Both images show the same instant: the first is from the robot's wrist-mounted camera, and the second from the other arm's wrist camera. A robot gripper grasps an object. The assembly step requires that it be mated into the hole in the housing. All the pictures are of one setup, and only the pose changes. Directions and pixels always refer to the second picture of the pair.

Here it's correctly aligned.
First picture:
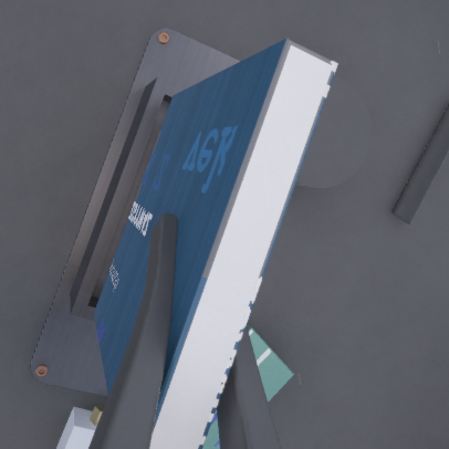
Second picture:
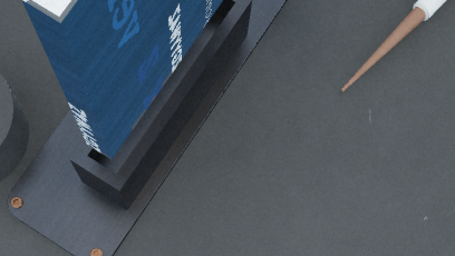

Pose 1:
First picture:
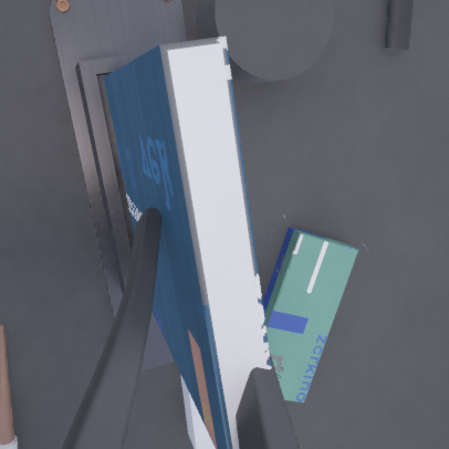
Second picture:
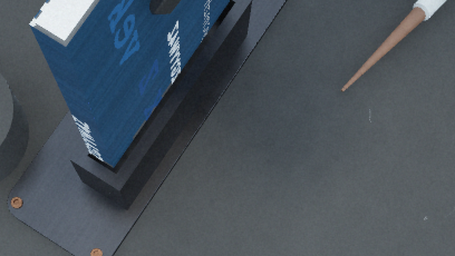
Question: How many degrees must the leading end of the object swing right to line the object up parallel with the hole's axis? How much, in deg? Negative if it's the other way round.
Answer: 0
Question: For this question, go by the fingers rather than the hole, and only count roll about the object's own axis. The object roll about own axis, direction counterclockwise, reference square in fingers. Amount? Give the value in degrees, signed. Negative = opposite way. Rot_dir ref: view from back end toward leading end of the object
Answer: 31
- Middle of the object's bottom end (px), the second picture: (161, 76)
